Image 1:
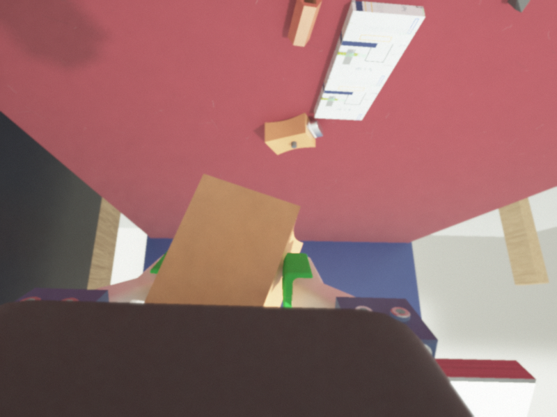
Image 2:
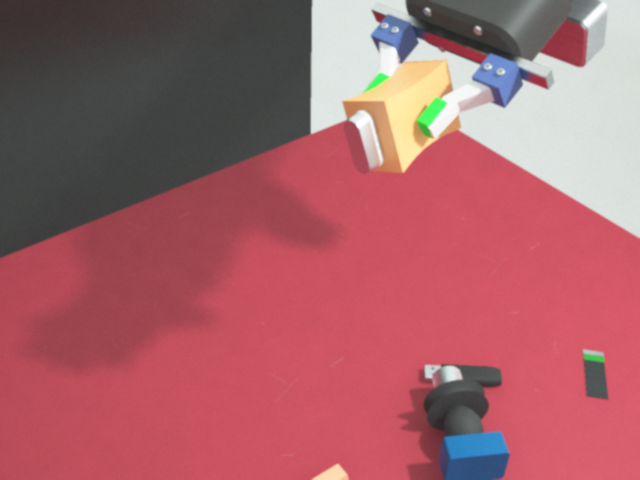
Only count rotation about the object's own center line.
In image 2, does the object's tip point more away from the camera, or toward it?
Toward
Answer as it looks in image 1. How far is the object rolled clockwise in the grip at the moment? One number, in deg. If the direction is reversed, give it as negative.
19
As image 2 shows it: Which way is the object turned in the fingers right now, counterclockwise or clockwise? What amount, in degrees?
Counterclockwise, 19 degrees
